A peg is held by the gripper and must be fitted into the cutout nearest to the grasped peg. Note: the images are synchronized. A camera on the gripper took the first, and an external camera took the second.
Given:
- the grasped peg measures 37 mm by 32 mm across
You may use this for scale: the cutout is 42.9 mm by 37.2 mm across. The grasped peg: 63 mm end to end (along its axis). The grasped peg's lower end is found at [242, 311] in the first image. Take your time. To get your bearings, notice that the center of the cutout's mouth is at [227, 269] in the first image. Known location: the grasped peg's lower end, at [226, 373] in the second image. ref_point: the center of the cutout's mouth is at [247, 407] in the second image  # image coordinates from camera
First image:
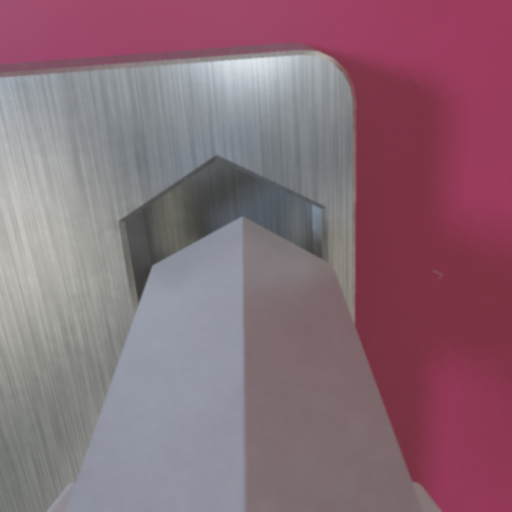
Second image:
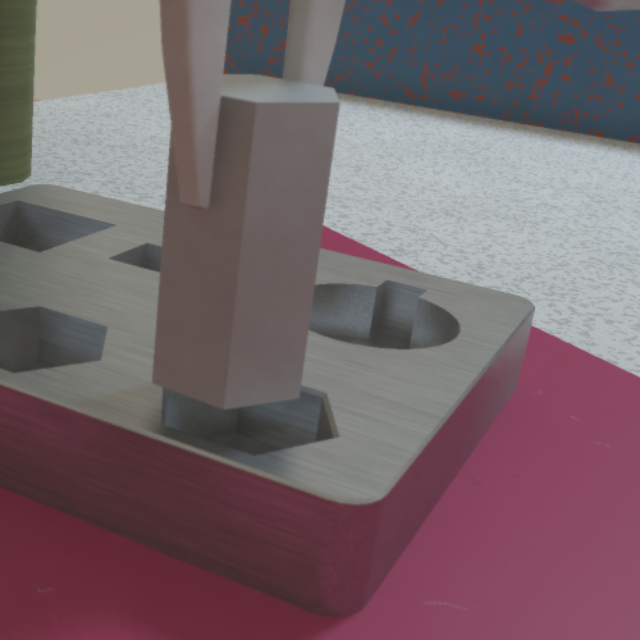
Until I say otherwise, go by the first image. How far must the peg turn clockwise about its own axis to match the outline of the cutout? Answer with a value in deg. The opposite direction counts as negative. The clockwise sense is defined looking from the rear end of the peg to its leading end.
-4
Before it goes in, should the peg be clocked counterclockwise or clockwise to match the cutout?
counterclockwise
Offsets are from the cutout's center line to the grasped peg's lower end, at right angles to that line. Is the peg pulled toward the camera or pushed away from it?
pushed
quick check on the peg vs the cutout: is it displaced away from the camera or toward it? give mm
away from the camera, 4.6 mm
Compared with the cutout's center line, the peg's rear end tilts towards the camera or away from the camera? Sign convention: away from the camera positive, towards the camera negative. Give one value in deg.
0
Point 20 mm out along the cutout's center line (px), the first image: [223, 321]
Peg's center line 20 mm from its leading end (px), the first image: [243, 376]
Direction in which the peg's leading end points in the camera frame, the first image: [-0.01, -0.38, 0.92]
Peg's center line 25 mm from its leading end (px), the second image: [238, 267]
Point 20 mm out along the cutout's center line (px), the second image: [257, 326]
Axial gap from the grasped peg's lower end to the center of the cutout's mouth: 8.1 mm
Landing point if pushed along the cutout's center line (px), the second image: [223, 405]
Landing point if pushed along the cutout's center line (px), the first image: [243, 290]
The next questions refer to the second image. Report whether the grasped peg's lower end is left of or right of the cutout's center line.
Left
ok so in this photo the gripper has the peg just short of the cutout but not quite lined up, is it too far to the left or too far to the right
too far to the left
